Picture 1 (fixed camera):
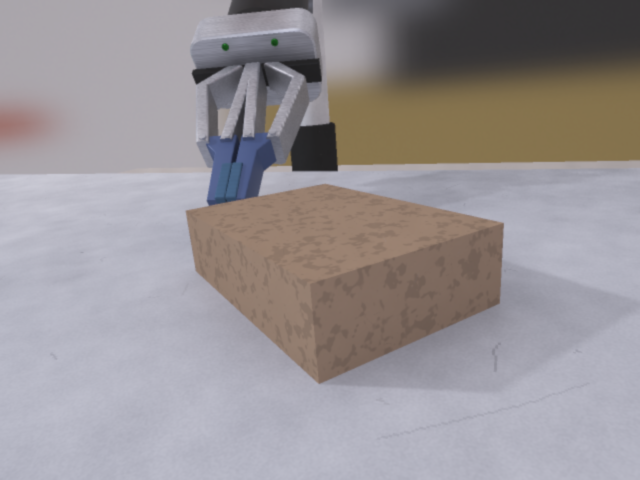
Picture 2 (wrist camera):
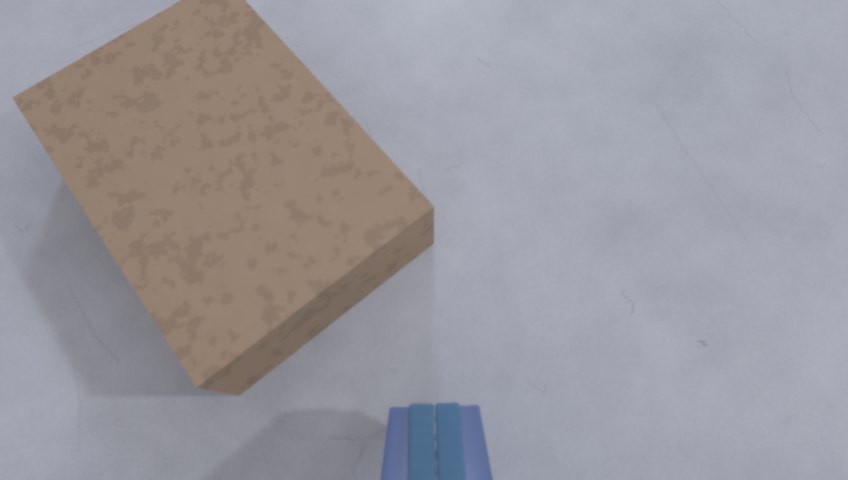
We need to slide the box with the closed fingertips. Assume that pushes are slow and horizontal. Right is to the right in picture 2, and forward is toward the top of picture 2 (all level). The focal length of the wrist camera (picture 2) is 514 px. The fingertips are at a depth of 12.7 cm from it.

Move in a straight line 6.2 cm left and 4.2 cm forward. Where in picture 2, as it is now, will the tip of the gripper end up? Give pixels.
[209, 271]

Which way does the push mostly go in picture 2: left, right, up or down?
left

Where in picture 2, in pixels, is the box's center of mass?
[230, 173]

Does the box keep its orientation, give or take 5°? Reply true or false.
false
